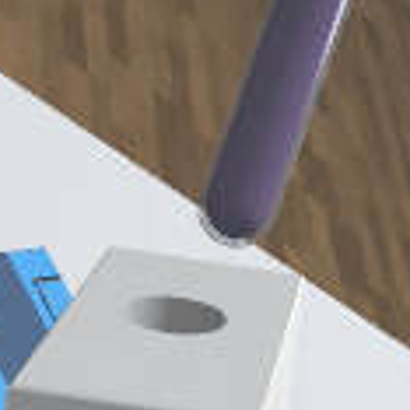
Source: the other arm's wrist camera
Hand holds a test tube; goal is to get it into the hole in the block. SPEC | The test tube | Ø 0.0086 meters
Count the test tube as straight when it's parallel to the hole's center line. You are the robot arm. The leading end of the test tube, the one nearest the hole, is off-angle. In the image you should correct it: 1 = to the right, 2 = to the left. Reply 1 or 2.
1
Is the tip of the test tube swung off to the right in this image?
No.
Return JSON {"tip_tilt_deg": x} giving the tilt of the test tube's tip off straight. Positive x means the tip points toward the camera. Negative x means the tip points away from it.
{"tip_tilt_deg": 20}
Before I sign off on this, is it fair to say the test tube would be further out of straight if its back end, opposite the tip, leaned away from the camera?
Yes
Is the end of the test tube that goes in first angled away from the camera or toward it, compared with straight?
toward
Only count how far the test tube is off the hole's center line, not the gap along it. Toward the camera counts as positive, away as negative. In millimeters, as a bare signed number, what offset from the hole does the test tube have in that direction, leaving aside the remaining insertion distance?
-3
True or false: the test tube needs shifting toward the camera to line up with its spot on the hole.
True
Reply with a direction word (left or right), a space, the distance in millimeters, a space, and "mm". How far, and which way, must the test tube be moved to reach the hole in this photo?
left 4 mm
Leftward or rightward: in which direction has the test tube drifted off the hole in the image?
Rightward
